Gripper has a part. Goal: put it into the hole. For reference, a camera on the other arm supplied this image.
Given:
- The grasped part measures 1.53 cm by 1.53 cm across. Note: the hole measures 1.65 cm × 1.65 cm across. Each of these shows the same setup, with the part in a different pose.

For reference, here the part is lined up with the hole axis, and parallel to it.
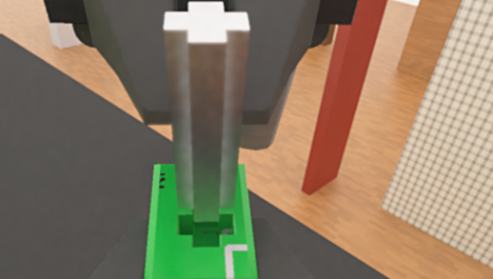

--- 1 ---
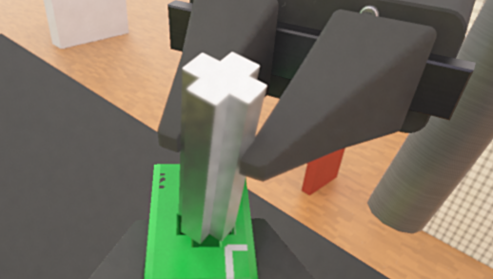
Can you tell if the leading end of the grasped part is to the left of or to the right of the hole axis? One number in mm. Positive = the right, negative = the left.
0

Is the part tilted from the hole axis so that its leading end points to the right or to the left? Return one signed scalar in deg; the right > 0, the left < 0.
-4.0
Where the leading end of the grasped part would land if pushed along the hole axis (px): (206, 224)
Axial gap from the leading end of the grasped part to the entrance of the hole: 2 mm
